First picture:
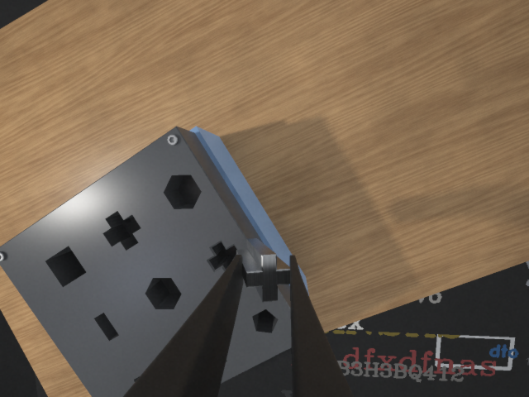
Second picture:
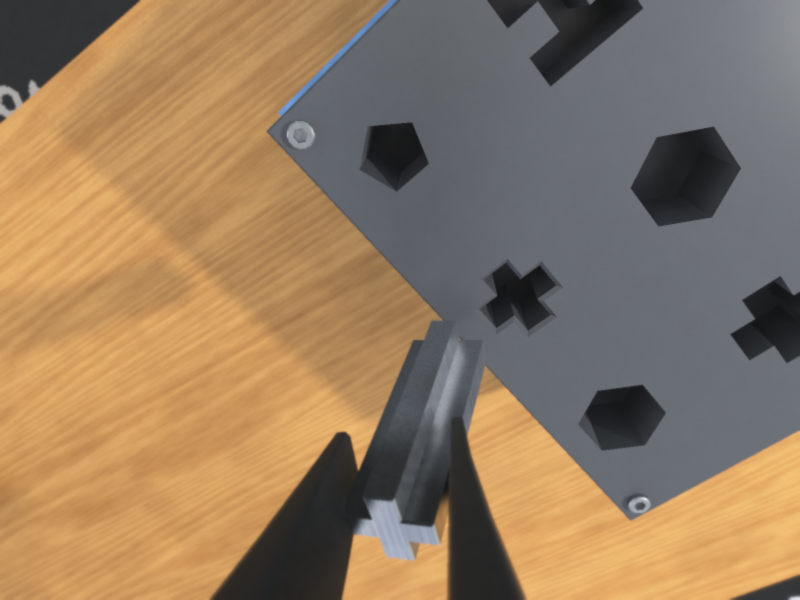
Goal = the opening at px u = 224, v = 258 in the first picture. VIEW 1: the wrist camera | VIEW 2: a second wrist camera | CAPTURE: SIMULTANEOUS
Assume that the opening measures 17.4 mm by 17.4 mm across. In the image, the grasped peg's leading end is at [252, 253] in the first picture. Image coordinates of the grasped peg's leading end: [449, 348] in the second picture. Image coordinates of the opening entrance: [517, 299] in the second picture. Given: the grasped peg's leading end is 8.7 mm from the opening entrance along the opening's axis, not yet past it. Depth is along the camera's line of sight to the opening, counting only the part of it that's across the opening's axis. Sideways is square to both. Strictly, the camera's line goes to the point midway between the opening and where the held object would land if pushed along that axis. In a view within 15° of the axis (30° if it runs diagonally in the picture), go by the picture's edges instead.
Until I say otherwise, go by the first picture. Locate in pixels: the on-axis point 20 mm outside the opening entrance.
[214, 272]

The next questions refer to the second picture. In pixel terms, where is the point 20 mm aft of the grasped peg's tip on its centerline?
[428, 411]

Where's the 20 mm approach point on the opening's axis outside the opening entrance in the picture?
[531, 340]

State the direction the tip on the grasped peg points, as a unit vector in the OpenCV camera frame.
[0.27, -0.56, 0.78]

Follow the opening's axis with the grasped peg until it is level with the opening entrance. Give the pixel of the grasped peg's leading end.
[448, 330]

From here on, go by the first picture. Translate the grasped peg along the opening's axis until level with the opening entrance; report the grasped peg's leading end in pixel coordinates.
[254, 248]

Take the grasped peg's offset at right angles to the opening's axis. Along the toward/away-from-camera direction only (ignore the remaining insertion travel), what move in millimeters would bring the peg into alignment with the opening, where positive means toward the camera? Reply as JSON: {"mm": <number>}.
{"mm": -13.2}

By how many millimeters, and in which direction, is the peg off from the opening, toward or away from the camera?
13.2 mm toward the camera

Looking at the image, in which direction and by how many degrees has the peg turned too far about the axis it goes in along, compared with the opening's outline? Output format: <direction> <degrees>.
clockwise 31

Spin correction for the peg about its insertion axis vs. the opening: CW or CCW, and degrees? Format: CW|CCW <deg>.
CCW 31

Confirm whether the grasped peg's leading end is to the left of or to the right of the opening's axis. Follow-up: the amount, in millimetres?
12.1 mm right

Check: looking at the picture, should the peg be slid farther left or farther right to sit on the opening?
Farther left

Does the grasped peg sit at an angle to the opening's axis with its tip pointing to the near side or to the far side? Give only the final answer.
far side

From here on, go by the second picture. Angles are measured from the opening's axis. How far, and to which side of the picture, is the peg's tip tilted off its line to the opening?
15° to the right

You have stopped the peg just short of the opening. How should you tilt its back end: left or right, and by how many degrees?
Right, 15°
